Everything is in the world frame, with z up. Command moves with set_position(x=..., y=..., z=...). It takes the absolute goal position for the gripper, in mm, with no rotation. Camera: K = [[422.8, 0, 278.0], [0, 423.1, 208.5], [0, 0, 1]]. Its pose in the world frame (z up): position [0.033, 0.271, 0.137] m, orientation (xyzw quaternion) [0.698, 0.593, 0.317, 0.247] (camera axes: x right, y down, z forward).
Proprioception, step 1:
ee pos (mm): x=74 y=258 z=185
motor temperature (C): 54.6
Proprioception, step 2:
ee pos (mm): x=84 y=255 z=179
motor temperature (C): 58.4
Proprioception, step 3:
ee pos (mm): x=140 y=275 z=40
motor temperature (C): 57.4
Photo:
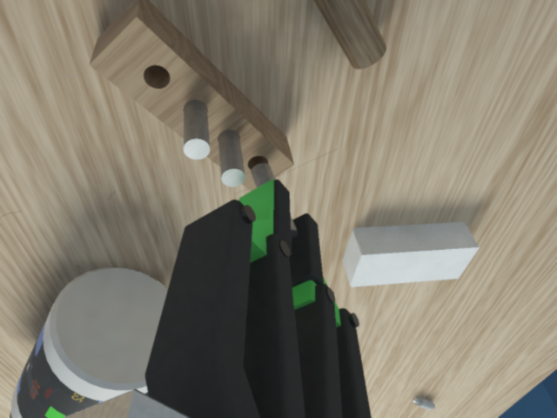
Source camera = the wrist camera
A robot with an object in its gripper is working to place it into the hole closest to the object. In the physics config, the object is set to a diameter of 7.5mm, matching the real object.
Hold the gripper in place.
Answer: set_position(x=140, y=275, z=40)
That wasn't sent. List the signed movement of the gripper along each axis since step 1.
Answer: x=66 y=17 z=-145
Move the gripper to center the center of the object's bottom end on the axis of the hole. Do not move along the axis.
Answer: set_position(x=140, y=274, z=40)
